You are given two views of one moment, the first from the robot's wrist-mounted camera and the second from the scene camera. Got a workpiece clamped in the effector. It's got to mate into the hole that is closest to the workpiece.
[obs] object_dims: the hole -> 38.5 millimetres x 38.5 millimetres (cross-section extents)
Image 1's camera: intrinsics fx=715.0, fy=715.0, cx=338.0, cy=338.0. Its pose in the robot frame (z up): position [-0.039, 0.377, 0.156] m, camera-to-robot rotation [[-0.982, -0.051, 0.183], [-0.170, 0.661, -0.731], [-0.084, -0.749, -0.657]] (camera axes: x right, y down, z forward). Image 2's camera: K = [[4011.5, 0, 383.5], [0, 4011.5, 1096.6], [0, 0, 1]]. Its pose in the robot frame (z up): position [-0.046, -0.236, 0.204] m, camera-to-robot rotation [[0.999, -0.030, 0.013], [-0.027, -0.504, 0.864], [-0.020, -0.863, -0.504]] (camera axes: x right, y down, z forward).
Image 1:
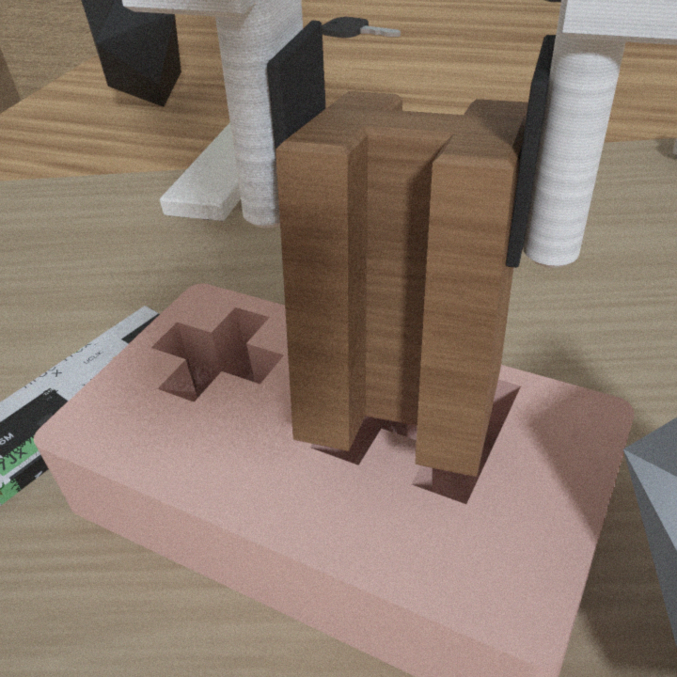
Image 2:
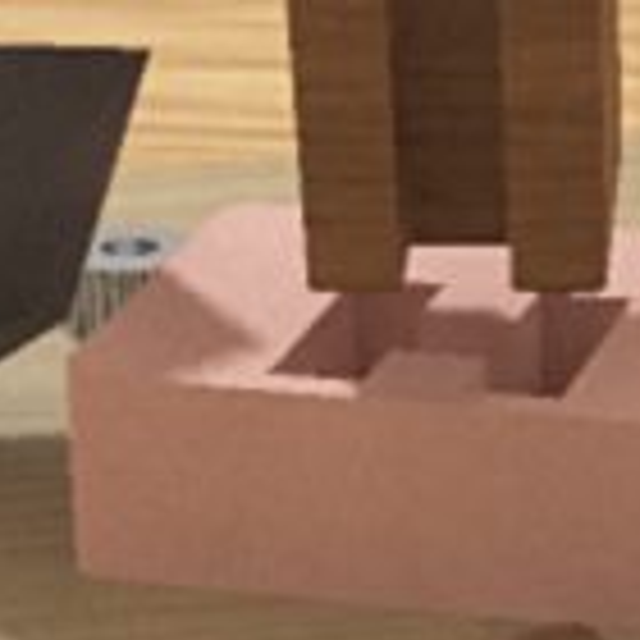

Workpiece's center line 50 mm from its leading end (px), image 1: (412, 190)
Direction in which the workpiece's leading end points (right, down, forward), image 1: [0.01, 0.85, 0.53]
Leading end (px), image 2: (469, 224)
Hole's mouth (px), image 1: (418, 416)

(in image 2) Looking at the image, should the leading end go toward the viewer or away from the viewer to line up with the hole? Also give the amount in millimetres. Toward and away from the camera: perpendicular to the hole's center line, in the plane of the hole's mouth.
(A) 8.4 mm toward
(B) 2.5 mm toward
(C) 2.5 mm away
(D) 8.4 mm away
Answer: A

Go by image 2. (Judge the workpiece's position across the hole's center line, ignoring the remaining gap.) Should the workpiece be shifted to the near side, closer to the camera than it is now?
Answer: Yes
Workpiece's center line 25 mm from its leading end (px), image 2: (460, 44)

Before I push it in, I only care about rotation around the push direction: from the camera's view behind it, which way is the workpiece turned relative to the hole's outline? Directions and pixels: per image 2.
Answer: Counterclockwise

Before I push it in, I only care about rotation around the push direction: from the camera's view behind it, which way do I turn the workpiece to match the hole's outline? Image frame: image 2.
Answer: Clockwise

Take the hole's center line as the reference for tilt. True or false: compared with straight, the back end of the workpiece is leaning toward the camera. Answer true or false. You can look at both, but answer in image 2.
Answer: true

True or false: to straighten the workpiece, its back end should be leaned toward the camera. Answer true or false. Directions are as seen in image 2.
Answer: false
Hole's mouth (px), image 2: (453, 335)
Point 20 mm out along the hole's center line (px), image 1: (417, 355)
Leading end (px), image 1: (403, 406)
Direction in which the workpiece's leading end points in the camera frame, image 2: [0.06, 0.76, 0.65]

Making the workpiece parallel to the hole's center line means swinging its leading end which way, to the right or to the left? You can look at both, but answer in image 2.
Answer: Left

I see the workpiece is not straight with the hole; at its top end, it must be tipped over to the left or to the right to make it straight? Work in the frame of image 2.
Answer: It must be tipped to the right.
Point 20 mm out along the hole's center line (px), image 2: (451, 184)

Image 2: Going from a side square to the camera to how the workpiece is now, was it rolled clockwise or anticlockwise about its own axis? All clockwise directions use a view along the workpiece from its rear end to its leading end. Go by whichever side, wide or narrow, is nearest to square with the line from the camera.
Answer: Clockwise
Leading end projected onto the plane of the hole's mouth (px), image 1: (404, 441)
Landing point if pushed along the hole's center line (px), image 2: (469, 313)
